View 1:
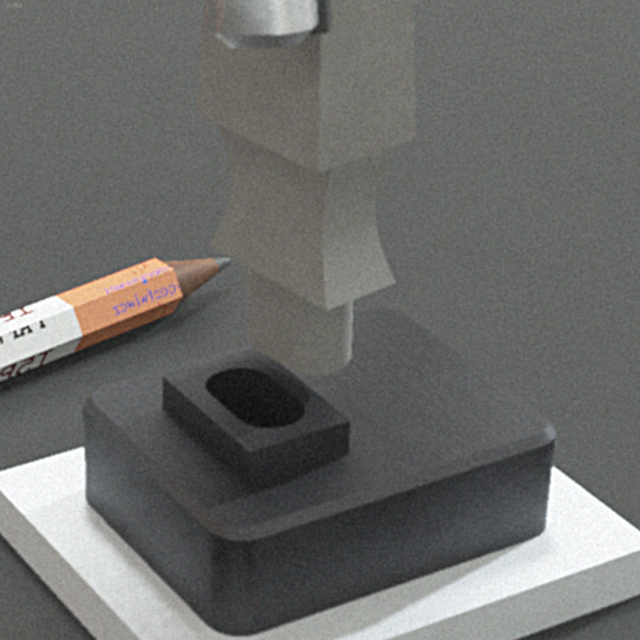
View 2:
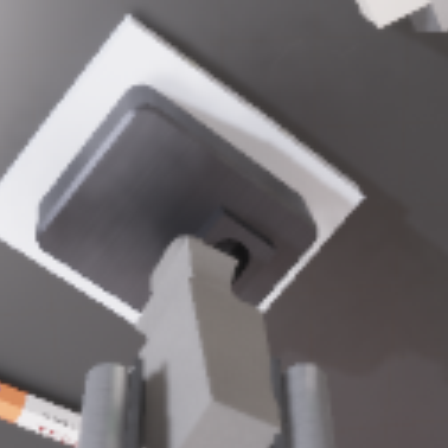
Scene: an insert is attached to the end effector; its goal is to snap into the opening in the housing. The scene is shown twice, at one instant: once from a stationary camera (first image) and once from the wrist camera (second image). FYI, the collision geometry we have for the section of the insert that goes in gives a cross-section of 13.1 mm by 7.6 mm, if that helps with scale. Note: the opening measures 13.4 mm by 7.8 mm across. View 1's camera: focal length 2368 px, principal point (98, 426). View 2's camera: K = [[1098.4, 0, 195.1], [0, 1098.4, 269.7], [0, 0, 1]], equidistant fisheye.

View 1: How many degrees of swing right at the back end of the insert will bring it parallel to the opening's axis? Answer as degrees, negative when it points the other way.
0.4

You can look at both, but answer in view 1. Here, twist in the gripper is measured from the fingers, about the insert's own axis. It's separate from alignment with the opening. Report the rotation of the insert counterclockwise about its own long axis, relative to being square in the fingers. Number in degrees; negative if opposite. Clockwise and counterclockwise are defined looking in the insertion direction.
-29.9

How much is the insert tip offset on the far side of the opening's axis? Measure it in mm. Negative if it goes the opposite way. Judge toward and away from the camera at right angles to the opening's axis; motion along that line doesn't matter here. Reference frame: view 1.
6.3

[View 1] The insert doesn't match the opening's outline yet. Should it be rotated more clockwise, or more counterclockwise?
It should be rotated more clockwise.

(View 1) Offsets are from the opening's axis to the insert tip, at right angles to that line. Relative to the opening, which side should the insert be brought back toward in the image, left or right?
Left

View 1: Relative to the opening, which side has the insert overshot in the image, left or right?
Right
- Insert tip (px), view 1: (298, 349)
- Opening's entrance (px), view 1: (254, 397)
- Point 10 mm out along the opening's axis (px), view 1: (256, 316)
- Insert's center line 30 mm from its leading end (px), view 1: (305, 96)
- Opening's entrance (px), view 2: (219, 269)
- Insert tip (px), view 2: (179, 266)
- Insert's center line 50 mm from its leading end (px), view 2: (210, 426)
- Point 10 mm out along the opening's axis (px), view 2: (226, 295)
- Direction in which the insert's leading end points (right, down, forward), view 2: [-0.10, -0.45, 0.89]
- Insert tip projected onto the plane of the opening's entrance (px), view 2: (178, 260)
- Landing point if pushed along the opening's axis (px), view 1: (297, 369)

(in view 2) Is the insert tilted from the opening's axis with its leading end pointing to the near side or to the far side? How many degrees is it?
Near side, 0.4 deg
